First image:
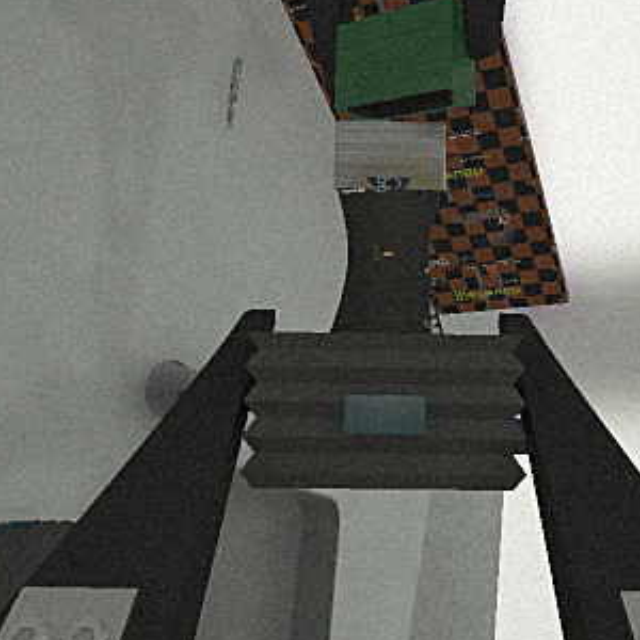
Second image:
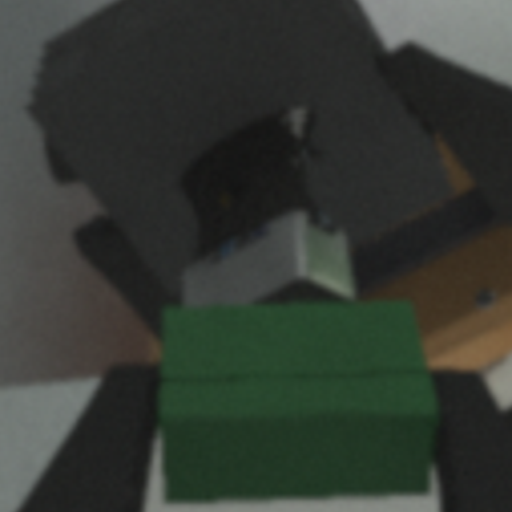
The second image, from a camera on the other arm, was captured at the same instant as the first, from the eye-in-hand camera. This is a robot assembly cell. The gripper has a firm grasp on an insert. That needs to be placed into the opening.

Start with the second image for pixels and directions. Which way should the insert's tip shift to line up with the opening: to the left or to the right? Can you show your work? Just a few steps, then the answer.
Leading end at (258, 326), opening at (288, 345)
Gap along the axis ≈ 4.7 mm
Pushed straight in, it lands at (259, 345)
Its miss has a component of 28.6 px to the left
Scale that way ≈ 7.0 px/mm
Offset = 28.6 / 7.0 = 4.1 mm
So: Right
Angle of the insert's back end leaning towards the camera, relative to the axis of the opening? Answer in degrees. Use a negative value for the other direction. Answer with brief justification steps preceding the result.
Leading end at (258, 326)
50 mm back along its center line: (247, 163)
If it were straight, that would be at (247, 163)
The difference has a component of 0.0 px nearer to the camera
At about 4.94 px/mm, that's 0.0 / 4.94 = 0.0 mm
Its back end leans asin(0.0 / 50) = 0° that way
So: 0
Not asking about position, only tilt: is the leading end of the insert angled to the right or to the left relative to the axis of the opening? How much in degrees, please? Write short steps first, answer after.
Leading end at (258, 326)
50 mm back along its center line: (247, 163)
If it were straight, that would be at (247, 163)
The difference has a component of 0.0 px to the right
At about 5.55 px/mm, that's 0.0 / 5.55 = 0.0 mm
Its back end leans asin(0.0 / 50) = 0° that way
So: 0 degrees
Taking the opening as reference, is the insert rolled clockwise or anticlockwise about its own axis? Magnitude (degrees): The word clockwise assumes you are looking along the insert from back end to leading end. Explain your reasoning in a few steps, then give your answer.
Across its leading end, its midline runs from (181, 366) to (337, 284)
Matched to the opening, that would run from (166, 328) to (349, 323)
So it's rolled about 31° clockwise
So: Clockwise, 31 degrees
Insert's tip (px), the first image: (390, 126)
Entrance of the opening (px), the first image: (404, 106)
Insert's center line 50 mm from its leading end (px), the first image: (387, 316)
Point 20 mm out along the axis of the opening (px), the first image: (403, 180)
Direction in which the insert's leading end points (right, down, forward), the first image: [0.01, -0.99, 0.17]
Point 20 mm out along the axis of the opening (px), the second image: (280, 269)
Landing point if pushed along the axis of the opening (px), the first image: (391, 109)
